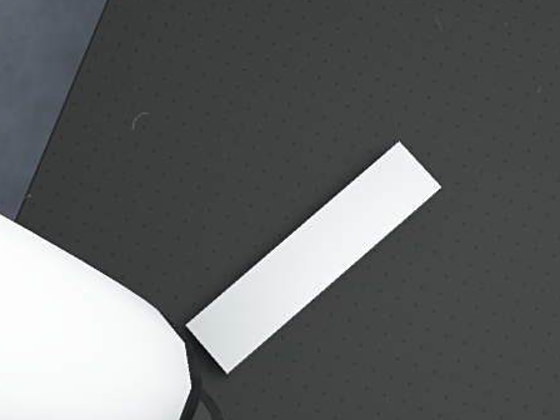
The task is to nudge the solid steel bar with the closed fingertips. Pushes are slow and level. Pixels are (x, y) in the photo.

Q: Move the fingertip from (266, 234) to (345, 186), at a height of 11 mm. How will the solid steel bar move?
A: It slides along with almost no turn.
